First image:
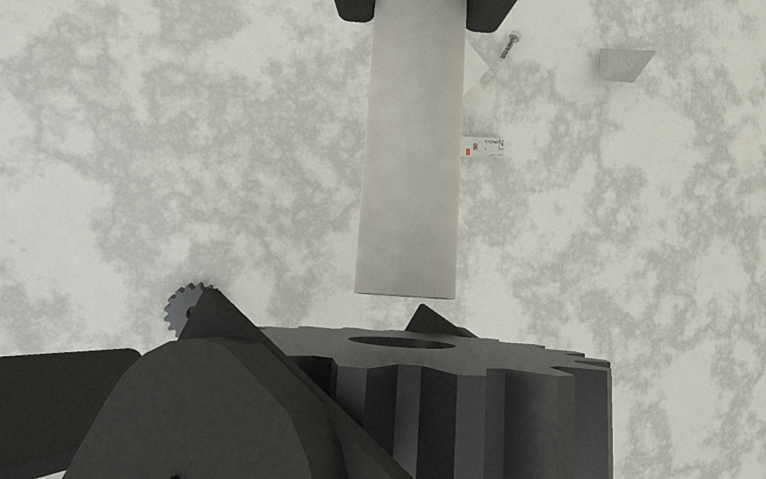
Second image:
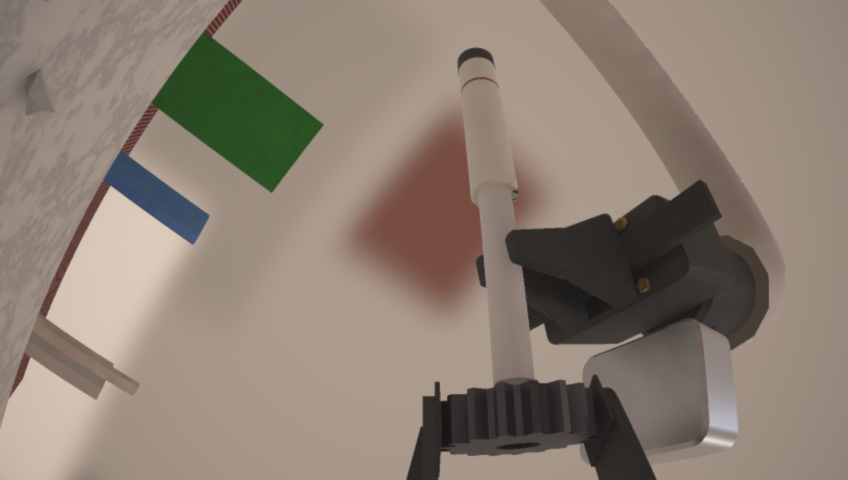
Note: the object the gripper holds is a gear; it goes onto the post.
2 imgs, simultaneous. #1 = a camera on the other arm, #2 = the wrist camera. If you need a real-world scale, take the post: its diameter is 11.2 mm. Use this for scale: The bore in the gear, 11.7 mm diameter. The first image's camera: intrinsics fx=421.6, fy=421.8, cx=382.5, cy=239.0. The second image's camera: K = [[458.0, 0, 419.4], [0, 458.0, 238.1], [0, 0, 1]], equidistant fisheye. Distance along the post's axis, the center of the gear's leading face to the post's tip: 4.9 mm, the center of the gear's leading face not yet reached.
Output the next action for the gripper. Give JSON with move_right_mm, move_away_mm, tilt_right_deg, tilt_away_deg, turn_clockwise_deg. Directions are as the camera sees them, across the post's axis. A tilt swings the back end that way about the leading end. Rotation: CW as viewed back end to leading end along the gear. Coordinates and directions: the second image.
{"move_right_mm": 0.0, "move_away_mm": 0.0, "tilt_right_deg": 0, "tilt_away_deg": 0, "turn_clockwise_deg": 0}
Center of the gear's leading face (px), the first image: (401,342)
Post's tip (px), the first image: (404,296)
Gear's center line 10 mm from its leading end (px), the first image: (396,439)
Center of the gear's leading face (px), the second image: (515,401)
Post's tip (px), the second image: (514,383)
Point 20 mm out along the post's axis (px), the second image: (519,457)
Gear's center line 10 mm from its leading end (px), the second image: (518,438)
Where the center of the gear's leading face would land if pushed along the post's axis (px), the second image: (514,383)
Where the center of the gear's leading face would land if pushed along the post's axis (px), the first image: (404,296)
